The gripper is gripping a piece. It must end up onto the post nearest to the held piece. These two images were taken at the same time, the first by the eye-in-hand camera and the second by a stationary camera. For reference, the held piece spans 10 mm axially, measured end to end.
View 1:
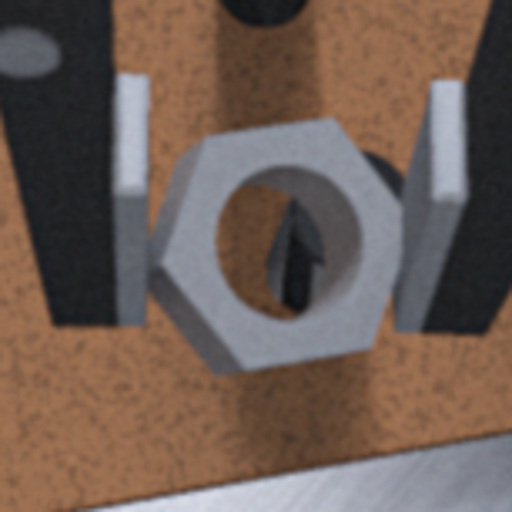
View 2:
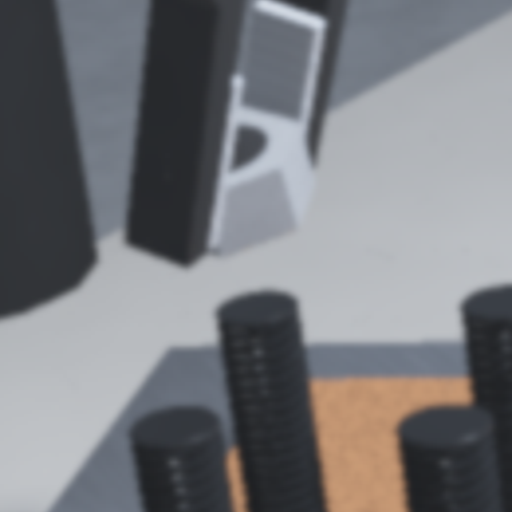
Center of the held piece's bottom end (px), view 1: [255, 258]
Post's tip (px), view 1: [353, 210]
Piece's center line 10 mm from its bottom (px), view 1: [289, 243]
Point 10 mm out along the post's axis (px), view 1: [365, 192]
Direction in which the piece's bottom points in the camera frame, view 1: [-0.21, -0.03, 0.98]
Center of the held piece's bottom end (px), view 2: [240, 213]
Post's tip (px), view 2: [256, 305]
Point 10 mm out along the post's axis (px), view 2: [245, 236]
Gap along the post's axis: 9 mm
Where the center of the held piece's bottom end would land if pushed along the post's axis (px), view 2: [250, 276]
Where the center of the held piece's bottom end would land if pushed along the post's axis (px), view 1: [250, 272]
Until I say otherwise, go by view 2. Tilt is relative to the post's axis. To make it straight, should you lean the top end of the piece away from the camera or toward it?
away
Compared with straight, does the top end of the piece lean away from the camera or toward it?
toward
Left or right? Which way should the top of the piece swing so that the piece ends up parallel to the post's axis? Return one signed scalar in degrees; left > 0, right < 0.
-7
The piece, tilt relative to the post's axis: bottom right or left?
Right
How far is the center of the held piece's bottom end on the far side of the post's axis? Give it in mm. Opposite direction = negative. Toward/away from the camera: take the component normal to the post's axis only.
11
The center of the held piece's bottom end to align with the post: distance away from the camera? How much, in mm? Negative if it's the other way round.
-11
